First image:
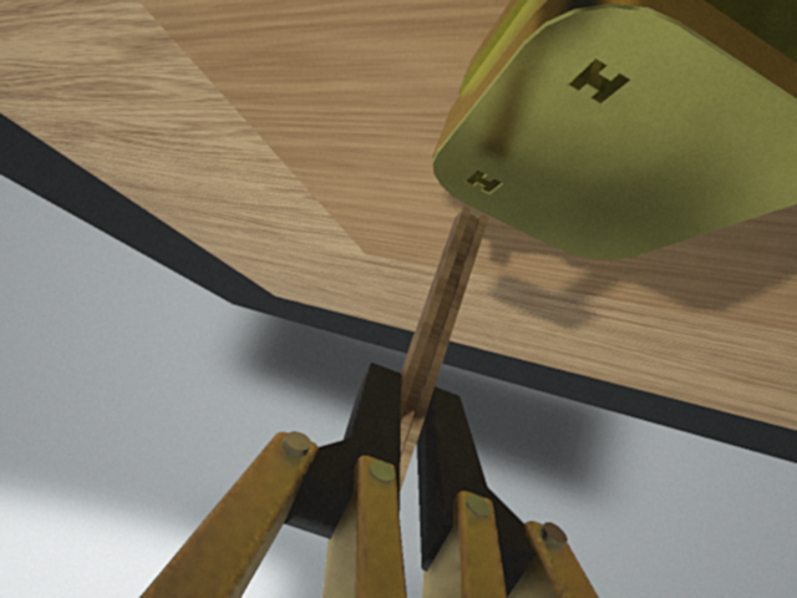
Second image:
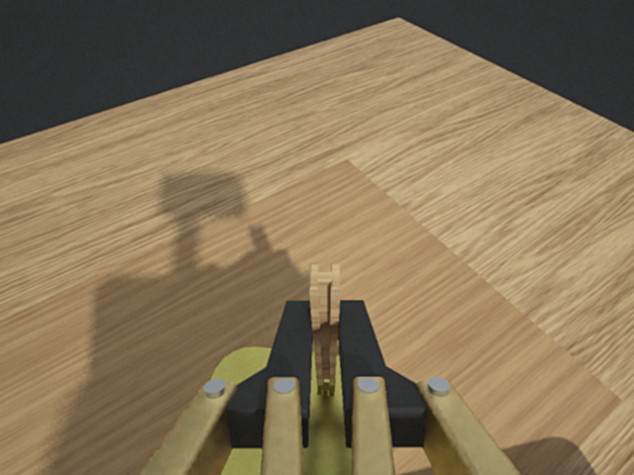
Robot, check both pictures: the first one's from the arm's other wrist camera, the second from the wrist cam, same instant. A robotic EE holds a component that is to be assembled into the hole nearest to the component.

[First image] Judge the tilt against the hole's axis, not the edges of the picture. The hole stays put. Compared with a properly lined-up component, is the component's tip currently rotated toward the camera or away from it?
The tip is rotated 1.6° away from the camera.
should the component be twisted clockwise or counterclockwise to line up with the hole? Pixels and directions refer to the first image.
clockwise
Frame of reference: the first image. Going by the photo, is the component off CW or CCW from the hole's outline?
It's off 5.7° CCW.
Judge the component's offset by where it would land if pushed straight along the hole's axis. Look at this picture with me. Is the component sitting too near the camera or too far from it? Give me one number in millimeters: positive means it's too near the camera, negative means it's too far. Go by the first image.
-0.8 mm
